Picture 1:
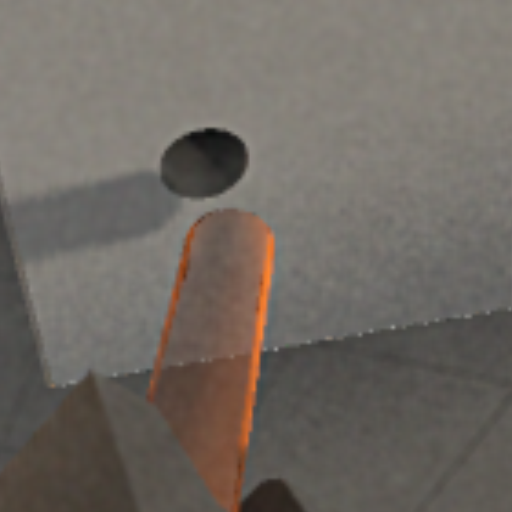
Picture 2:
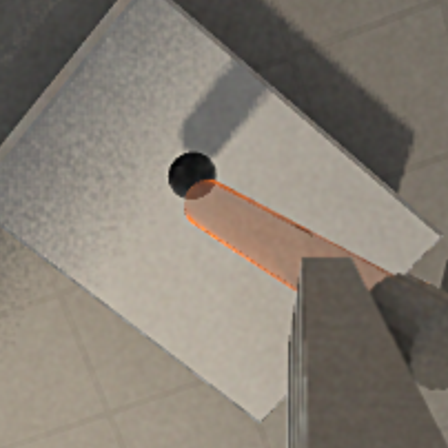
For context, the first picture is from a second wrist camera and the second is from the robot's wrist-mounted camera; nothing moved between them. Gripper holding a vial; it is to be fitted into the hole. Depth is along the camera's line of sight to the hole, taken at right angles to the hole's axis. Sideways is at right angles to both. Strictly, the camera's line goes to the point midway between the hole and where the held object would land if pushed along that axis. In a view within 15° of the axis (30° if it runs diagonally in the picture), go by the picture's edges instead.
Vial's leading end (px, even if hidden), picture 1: (229, 243)
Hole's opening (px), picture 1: (203, 164)
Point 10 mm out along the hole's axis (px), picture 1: (215, 212)
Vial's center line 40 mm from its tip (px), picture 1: (195, 424)
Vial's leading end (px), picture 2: (204, 202)
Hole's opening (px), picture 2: (192, 175)
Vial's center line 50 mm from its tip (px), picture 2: (351, 289)
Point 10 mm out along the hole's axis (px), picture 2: (198, 187)
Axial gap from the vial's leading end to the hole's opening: 17.4 mm
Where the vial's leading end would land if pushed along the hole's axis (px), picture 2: (193, 180)
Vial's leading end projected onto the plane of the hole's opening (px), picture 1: (208, 157)
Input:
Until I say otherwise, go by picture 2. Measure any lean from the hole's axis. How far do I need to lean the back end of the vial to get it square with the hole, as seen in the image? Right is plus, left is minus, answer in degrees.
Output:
-16°
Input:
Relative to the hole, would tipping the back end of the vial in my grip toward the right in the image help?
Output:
No
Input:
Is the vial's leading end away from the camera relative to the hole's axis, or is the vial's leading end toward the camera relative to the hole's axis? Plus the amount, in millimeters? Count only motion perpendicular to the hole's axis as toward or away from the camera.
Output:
Away, 1.1 mm
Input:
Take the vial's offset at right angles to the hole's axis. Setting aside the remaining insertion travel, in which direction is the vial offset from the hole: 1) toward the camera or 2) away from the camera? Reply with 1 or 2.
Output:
2
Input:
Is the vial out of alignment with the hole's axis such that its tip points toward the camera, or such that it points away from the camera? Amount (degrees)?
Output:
Toward, 9°
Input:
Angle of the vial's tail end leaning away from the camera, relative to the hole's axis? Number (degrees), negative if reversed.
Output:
9
